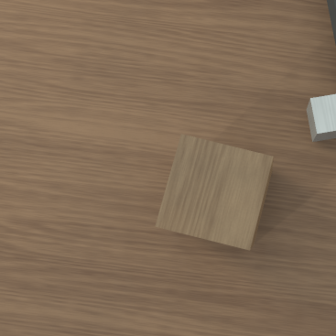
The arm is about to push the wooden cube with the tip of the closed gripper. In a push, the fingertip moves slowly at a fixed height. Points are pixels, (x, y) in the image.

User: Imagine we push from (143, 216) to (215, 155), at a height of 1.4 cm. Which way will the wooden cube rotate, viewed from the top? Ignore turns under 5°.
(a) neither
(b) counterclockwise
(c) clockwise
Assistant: c
